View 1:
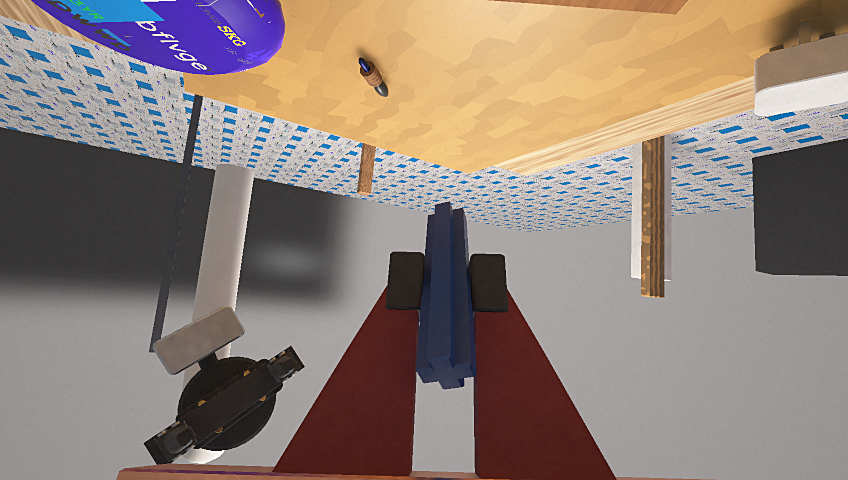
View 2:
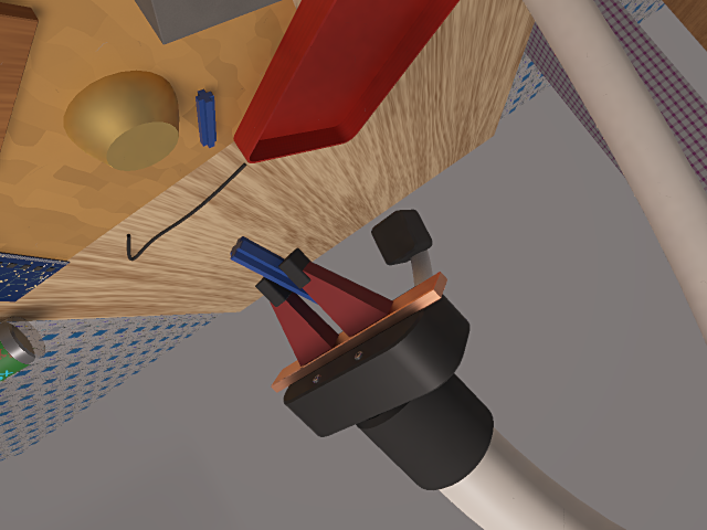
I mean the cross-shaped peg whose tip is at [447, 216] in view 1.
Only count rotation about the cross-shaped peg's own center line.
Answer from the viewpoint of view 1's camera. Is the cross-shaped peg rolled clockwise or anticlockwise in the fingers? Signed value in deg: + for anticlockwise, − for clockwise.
17

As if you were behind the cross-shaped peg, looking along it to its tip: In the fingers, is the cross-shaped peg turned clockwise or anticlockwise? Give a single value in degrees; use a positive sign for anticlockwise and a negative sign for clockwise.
17

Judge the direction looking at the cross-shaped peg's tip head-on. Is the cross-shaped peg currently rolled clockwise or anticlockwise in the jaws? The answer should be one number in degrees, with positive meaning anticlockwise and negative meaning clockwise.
-17

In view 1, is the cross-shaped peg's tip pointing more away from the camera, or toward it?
Away
